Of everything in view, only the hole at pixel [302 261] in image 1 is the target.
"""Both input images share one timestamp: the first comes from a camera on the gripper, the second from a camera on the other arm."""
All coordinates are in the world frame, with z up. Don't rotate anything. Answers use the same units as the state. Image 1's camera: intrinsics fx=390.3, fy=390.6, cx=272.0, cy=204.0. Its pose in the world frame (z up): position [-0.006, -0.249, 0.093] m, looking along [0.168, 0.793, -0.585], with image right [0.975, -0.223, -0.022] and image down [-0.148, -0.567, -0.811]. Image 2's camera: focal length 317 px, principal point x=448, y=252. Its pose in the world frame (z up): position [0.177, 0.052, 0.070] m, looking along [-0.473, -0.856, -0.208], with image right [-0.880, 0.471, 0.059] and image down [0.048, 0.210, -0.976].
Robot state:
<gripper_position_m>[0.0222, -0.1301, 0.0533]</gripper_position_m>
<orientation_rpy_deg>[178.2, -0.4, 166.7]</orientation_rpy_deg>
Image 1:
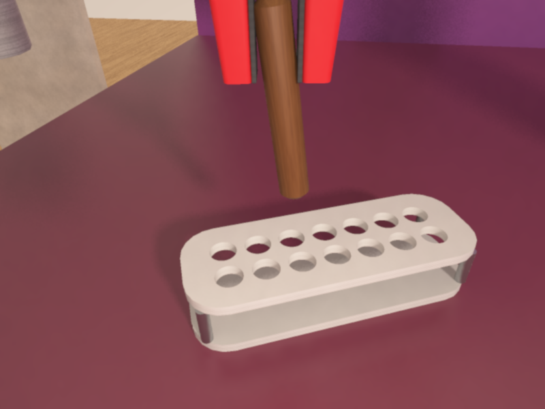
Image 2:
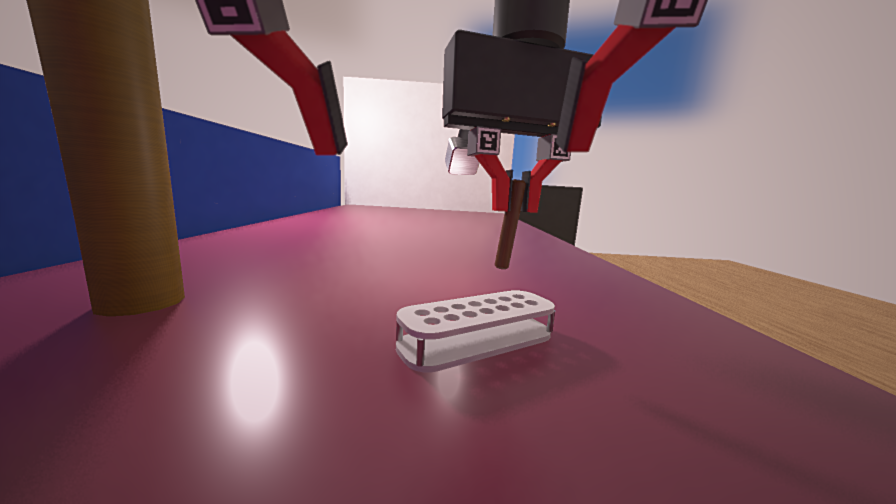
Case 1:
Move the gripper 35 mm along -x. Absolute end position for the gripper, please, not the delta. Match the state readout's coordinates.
[-0.0128, -0.1301, 0.0533]
